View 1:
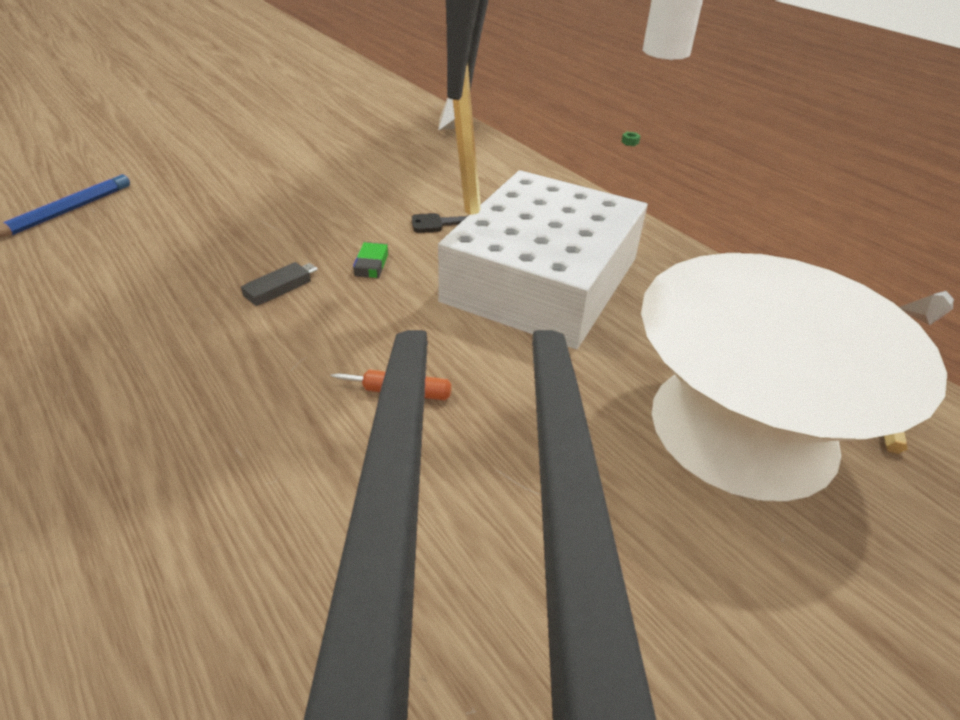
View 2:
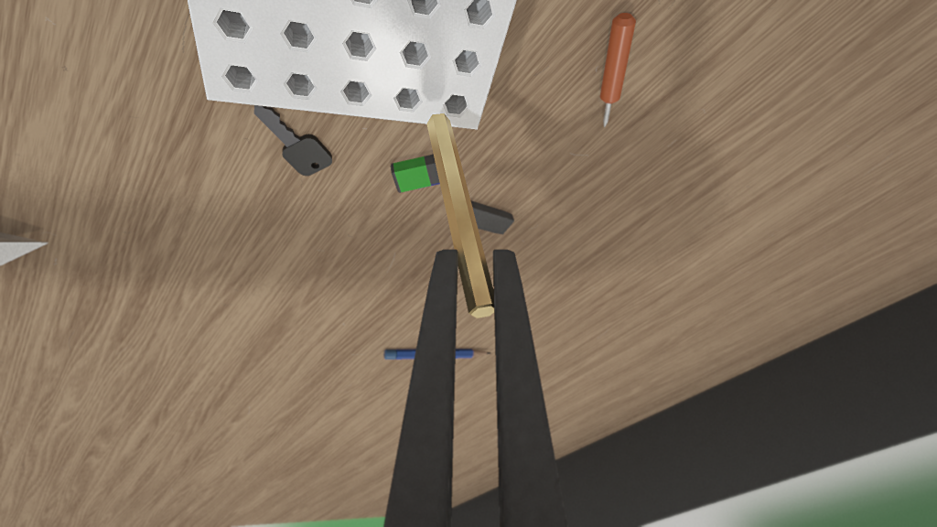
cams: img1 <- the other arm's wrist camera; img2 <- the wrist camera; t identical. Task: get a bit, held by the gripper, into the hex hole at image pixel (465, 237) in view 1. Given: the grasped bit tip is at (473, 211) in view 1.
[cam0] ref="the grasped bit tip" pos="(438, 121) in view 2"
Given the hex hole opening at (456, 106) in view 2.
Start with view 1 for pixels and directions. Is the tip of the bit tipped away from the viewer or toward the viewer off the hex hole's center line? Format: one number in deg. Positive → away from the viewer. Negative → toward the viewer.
-1
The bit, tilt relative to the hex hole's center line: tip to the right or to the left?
right
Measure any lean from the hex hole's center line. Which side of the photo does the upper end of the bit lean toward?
The left.
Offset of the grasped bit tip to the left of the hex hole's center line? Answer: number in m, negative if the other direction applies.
-0.004
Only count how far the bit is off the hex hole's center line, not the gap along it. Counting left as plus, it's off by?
-4 mm
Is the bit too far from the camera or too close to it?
Too far from the camera, by 8 mm.
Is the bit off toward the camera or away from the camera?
away from the camera
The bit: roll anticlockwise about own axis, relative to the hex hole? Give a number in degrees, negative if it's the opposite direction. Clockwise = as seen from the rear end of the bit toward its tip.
15
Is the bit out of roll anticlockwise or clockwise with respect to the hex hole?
anticlockwise
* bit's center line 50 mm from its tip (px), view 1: (463, 116)
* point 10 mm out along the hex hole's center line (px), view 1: (465, 220)
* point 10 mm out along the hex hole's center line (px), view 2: (461, 121)
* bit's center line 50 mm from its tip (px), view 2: (463, 228)
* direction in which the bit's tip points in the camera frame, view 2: [-0.20, -0.85, 0.49]
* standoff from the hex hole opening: 0.011 m
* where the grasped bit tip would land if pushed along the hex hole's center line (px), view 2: (434, 104)
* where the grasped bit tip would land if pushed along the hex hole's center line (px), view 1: (472, 230)
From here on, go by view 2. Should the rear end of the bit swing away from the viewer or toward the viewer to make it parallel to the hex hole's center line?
toward
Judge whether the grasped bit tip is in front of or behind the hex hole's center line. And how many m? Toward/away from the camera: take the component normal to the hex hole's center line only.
in front, 0.003 m
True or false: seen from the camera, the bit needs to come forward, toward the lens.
False
